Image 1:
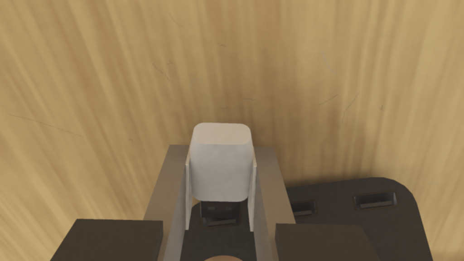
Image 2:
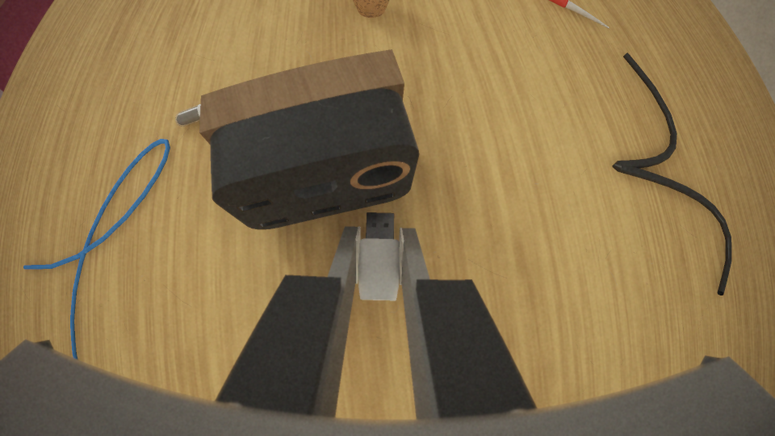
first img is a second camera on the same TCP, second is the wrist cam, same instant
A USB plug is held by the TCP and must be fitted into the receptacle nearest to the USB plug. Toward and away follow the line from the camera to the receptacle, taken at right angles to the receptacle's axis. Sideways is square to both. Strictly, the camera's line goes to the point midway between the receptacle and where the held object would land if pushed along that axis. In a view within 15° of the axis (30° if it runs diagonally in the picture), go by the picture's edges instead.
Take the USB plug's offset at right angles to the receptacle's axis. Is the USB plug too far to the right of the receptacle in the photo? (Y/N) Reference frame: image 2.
N
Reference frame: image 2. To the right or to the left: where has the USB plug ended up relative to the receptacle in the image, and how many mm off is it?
To the left, 1.6 mm
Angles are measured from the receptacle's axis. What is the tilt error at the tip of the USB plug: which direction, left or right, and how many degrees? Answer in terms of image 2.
Right, 15°
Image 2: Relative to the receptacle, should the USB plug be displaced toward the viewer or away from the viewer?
Away from the viewer
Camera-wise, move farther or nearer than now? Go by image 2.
Farther
